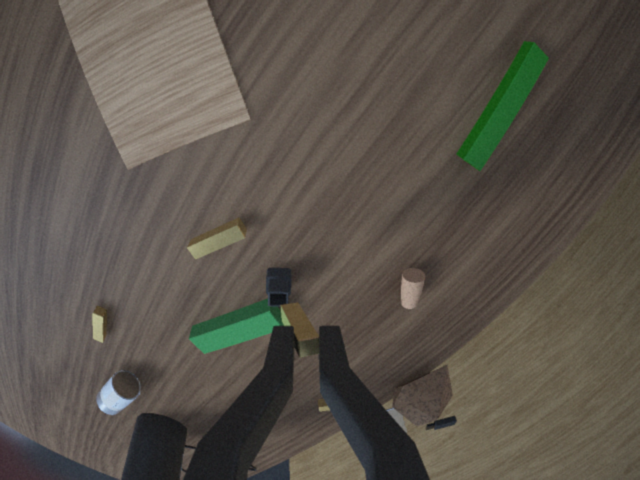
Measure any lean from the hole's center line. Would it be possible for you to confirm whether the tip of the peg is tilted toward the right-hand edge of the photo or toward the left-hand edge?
It is tilted toward the left-hand edge.
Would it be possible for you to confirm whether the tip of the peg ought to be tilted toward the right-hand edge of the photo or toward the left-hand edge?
It ought to be tilted toward the right-hand edge.
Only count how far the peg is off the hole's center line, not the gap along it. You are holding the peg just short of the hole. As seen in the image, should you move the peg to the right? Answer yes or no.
No
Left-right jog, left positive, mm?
6.9 mm
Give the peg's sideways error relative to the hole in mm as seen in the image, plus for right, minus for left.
+6.9 mm
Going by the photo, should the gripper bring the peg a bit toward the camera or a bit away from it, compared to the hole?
A bit away from the camera, 13.0 mm.
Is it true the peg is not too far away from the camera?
Yes
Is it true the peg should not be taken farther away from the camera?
No
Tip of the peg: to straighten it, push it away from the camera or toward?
Toward
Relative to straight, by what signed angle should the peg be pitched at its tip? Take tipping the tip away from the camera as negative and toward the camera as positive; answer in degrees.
+18°
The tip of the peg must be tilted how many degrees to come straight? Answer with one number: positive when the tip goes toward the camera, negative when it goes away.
+18°
